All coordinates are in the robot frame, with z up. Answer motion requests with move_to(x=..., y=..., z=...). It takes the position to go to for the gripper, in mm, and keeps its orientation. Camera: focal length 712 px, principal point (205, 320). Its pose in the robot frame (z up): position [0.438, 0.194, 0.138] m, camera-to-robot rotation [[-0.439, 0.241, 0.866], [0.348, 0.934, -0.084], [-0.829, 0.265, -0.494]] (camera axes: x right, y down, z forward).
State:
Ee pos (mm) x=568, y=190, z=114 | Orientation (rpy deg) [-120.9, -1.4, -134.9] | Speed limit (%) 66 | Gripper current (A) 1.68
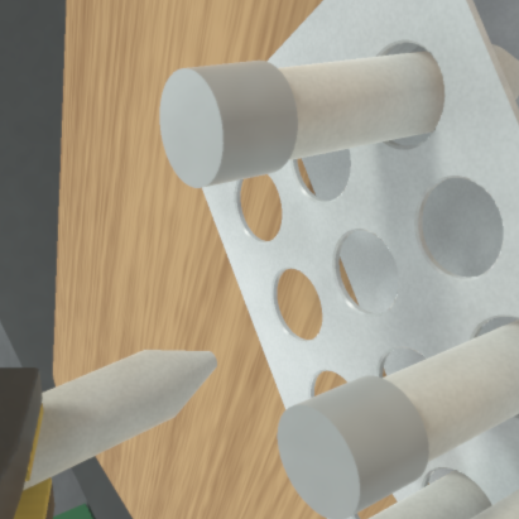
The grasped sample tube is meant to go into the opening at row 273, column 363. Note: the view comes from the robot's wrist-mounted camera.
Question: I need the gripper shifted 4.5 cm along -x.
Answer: move_to(x=523, y=190, z=114)
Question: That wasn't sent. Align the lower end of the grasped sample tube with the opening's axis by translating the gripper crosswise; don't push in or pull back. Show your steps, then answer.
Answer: Now at x=568, y=190, z=114
Move by x=-15, y=-6, z=0
x: 568 - 15 = 553
y: 190 - 6 = 184
z: 114 + 0 = 114
So: move_to(x=553, y=184, z=114)
